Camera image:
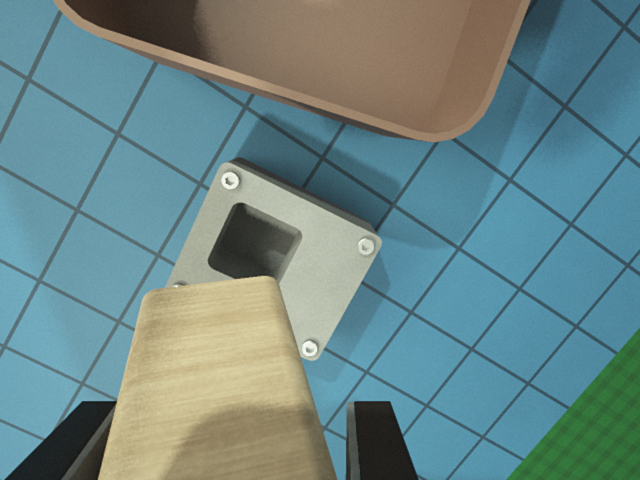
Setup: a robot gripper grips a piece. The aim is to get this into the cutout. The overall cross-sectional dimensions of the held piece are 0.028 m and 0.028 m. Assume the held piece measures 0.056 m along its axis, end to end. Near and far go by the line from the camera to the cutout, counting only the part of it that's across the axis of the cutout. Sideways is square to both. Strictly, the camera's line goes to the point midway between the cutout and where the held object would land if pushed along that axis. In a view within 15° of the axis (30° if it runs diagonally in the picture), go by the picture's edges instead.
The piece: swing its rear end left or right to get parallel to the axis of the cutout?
left
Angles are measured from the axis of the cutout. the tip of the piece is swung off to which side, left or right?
left
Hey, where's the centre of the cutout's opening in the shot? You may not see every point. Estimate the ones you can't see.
(255,249)
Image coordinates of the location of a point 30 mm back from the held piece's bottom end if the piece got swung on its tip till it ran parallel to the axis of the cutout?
(179,428)
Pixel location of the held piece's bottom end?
(218,333)
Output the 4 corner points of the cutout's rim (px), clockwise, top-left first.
(235,198), (305,232), (273,296), (204,265)
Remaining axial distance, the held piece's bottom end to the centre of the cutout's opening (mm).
64.0 mm
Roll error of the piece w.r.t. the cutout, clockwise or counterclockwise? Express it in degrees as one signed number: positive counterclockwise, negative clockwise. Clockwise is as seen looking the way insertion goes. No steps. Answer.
28
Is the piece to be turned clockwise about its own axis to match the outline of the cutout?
yes
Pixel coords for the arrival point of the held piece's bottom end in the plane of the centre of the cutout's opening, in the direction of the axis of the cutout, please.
(252,250)
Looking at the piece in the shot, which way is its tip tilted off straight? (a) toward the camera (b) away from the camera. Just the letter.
a
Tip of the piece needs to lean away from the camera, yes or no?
Yes
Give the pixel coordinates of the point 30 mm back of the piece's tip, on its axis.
(223,449)
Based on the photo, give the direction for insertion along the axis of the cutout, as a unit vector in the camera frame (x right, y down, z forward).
[-0.06, -0.25, 0.97]
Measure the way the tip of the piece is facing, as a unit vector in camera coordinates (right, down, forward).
[-0.26, -0.41, 0.87]
